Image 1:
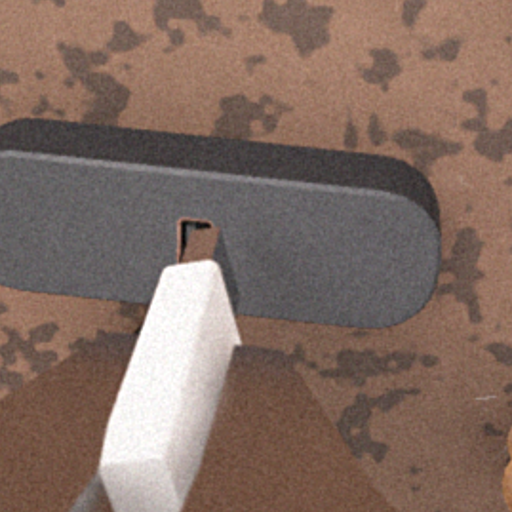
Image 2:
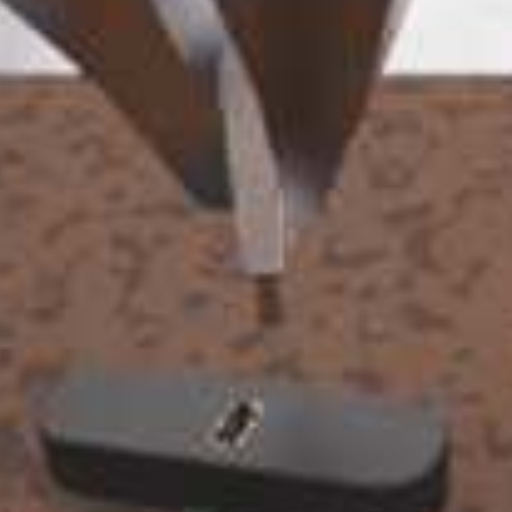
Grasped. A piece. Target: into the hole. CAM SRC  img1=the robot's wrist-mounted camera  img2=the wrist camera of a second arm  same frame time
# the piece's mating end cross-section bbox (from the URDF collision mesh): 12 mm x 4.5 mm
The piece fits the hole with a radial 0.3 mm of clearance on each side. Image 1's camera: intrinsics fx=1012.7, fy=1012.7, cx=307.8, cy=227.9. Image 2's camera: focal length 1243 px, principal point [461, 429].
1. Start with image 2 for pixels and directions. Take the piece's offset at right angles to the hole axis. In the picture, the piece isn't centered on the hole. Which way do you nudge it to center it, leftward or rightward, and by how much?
Leftward, 10.4 mm
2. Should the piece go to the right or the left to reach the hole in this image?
The left
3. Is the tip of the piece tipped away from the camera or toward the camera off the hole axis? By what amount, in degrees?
Toward, 1°
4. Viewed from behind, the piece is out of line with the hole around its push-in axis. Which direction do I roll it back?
Clockwise
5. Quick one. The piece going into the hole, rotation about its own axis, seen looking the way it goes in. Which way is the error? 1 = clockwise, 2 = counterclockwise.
2
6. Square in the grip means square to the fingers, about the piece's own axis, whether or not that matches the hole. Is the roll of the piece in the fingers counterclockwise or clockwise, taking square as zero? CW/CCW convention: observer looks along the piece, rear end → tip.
Counterclockwise
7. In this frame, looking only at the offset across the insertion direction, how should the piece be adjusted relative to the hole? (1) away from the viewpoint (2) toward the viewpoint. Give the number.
2
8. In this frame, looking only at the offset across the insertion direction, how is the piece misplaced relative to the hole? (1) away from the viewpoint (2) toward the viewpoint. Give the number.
1
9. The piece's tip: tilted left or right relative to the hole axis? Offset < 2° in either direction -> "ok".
ok
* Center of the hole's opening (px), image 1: [194, 253]
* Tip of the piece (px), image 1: [215, 263]
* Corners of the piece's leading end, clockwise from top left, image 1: [190, 230], [220, 225], [240, 295], [211, 300]
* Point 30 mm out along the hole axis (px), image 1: [158, 360]
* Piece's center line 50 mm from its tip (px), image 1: [148, 509]
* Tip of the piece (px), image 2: [274, 310]
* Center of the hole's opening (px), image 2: [236, 423]
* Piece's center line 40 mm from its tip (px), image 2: [251, 110]
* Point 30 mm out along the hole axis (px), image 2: [213, 292]
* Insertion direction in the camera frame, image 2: [0.02, 0.78, 0.62]
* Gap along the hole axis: 19.9 mm
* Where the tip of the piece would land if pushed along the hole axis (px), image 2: [286, 394]
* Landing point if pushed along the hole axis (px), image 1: [234, 200]
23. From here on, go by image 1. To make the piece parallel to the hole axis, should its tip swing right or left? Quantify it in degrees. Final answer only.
Right, 1°
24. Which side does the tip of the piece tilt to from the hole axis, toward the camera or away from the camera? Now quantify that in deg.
Away, 1°
